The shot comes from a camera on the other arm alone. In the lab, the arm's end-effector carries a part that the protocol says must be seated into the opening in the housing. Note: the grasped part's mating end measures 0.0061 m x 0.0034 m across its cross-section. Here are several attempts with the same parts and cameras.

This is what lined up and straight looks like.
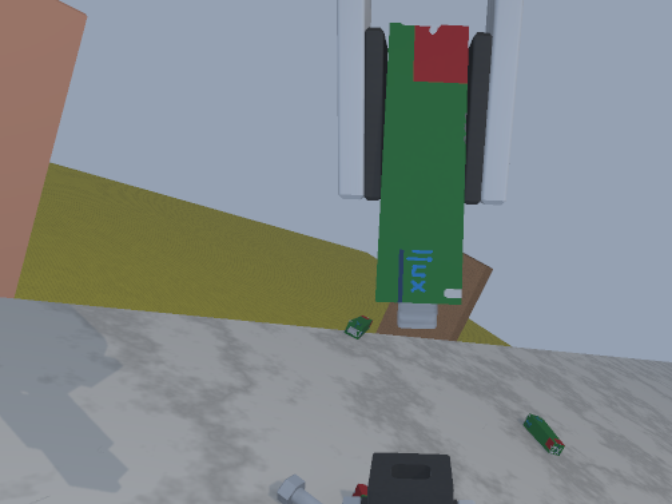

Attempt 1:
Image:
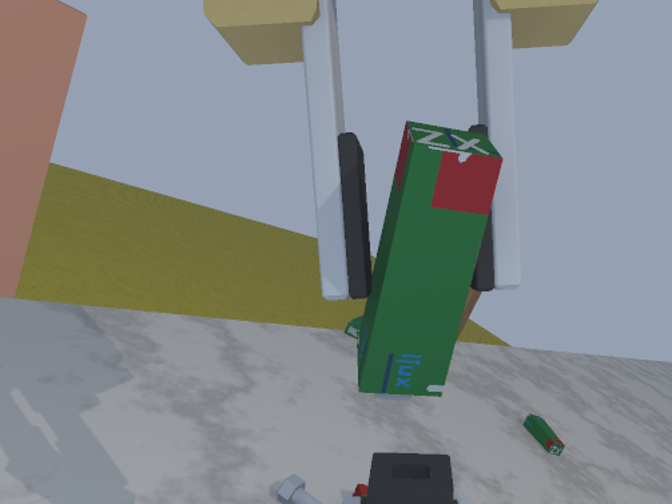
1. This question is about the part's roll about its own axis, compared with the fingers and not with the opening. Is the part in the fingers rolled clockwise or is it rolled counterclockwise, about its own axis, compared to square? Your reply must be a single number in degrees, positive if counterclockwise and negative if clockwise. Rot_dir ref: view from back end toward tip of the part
5
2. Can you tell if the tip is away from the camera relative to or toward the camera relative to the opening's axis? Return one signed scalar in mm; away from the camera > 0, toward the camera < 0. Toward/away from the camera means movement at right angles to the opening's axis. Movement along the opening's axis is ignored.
-1.0
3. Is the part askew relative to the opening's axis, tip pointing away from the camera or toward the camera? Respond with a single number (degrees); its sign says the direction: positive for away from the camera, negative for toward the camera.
19
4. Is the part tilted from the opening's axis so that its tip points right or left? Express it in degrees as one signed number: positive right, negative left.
-9
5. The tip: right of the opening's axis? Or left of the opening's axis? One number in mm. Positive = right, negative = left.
-3.6

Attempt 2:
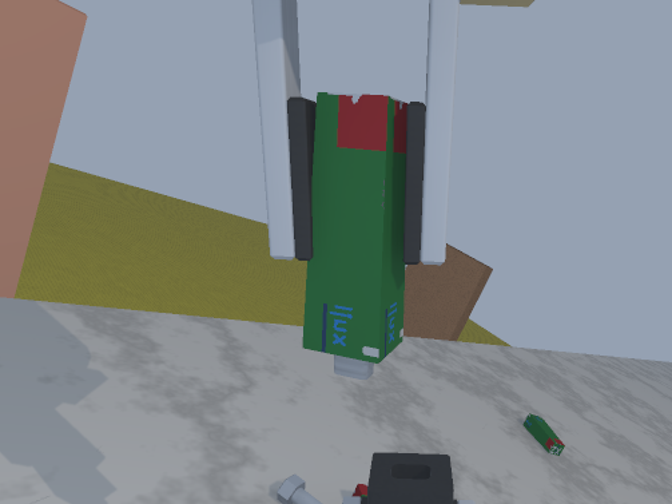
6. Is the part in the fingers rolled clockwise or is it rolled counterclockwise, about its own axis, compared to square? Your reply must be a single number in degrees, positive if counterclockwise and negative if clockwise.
-18
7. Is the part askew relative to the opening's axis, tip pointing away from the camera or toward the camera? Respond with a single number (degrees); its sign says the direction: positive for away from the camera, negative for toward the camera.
2
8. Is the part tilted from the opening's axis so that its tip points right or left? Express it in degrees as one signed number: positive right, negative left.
-2
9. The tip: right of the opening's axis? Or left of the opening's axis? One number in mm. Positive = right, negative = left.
-10.0

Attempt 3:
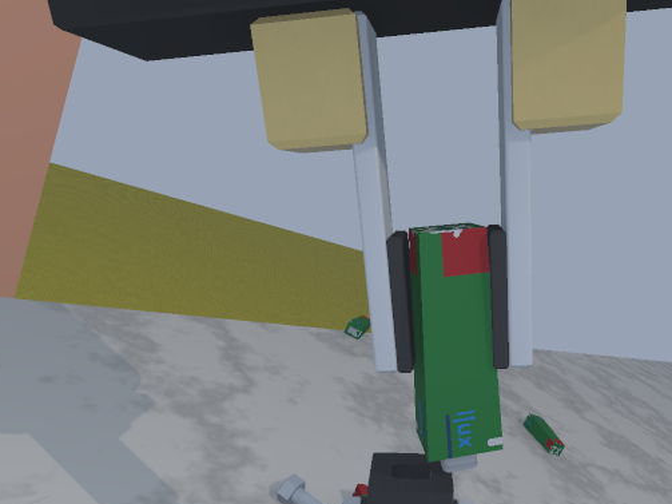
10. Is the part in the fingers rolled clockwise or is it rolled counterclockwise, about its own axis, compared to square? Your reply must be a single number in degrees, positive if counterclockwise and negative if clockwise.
15
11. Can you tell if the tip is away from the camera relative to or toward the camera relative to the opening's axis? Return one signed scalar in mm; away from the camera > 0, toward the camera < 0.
1.0
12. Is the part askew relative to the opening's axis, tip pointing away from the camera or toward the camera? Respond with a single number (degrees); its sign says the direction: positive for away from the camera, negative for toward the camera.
0
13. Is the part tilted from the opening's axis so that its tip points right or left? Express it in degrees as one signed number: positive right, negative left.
6
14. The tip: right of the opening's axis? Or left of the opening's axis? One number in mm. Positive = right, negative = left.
8.2

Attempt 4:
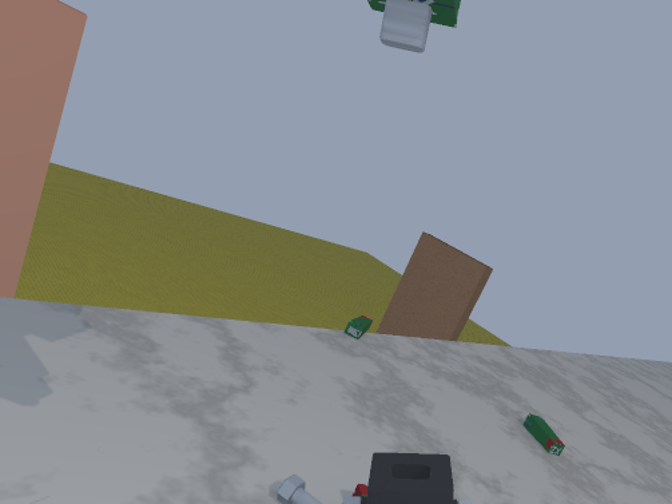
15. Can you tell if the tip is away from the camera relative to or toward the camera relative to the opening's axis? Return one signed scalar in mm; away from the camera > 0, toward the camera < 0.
1.4
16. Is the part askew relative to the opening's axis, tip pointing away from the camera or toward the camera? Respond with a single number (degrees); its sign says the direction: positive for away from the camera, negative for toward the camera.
-1
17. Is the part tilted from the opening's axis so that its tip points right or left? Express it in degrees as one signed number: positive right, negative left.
-10
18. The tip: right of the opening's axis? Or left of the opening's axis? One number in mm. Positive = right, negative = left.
-3.6

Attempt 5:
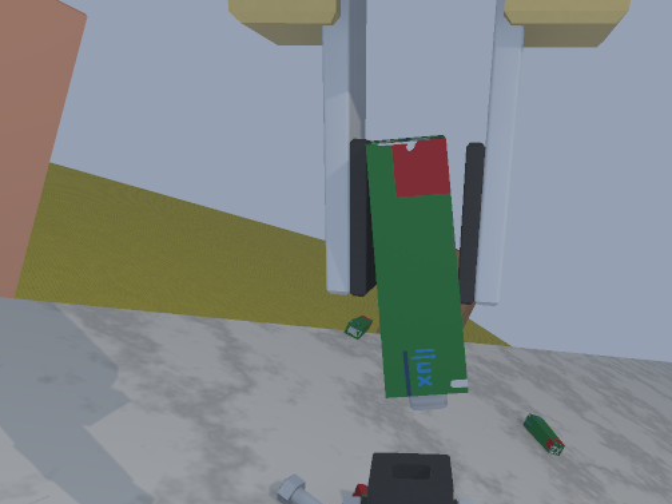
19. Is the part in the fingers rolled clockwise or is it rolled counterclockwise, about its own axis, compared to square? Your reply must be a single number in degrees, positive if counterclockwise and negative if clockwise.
9
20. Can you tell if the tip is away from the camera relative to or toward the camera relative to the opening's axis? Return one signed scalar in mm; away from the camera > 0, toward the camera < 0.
-0.7
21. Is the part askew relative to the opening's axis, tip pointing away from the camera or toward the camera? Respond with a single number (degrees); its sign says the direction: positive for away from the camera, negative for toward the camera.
7
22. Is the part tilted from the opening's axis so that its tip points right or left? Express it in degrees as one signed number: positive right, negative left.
7
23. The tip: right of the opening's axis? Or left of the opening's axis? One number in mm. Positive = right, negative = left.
2.5

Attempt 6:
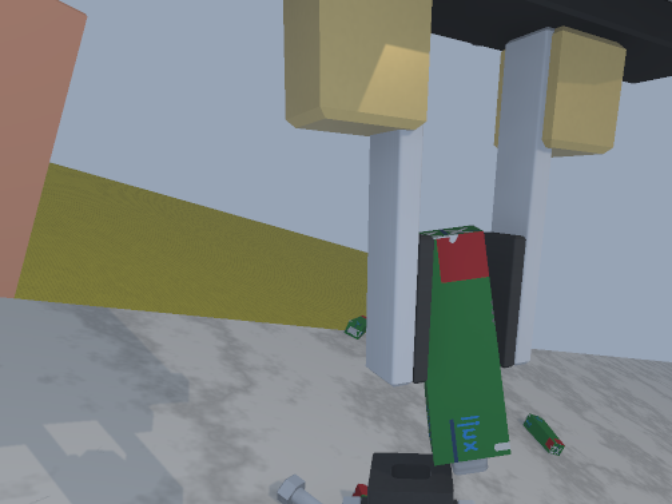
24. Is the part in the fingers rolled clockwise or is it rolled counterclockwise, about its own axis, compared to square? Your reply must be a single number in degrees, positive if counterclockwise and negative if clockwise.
-27
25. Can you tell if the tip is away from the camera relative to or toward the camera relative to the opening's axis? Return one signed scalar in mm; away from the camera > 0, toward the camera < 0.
1.0
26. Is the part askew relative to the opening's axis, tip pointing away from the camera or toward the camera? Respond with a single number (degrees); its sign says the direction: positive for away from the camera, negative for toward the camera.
1
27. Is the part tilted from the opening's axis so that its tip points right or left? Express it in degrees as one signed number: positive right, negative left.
9
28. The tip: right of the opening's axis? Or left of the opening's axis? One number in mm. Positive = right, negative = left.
10.1

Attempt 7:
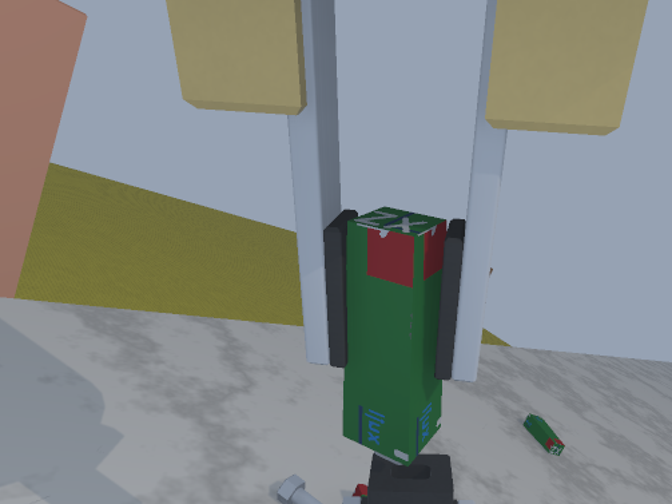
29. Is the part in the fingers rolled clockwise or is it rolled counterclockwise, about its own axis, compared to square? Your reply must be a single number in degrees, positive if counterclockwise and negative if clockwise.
-22
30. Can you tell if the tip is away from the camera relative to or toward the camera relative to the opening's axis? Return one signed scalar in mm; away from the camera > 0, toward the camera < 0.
-0.4
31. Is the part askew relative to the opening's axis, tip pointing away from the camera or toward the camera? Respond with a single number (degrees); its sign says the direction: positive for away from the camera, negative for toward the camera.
12
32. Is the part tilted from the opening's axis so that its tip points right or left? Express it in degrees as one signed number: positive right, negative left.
0
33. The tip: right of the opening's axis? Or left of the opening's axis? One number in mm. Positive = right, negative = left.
-3.4
